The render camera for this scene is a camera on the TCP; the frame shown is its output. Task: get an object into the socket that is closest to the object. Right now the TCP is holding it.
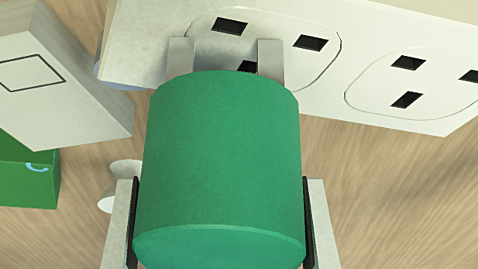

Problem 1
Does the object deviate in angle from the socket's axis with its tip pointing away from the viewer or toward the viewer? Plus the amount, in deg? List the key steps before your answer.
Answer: If it were straight, the object would be seen about 56° from end-on
It's seen about 56° from end-on
Its rear end leans 56 - 56 = 0°
Final answer: 0°
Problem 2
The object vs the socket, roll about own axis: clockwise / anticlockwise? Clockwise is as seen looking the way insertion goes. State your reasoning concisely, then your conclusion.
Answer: Across its tip, its midline runs from (172, 61) to (278, 64)
Matched to the socket, that would run from (174, 51) to (274, 73)
So it's rolled about 18° anticlockwise
Final answer: Anticlockwise
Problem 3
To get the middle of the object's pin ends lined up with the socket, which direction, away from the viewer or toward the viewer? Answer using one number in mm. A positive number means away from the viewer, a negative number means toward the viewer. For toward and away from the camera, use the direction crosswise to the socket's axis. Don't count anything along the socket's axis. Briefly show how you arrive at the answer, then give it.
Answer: Tip at (225, 63), socket at (256, 55)
Gap along the axis ≈ 0.7 mm
Pushed straight in, it lands at (225, 61)
Its miss has a component of 4.1 px away from the viewer
Scale that way ≈ 2.15 px/mm
Offset = 4.1 / 2.15 = 1.9 mm
Final answer: -1.9
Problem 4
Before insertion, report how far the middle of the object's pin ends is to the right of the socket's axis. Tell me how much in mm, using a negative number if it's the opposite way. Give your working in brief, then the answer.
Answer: Tip at (225, 63), socket at (256, 55)
Gap along the axis ≈ 0.7 mm
Pushed straight in, it lands at (225, 61)
Its miss has a component of 31.3 px to the left
Scale that way ≈ 3.76 px/mm
Offset = 31.3 / 3.76 = 8.3 mm
Final answer: -8.3
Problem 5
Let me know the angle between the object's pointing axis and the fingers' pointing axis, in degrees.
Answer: 2°
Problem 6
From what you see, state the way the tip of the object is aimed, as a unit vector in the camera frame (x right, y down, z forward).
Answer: [0.04, -0.84, 0.55]
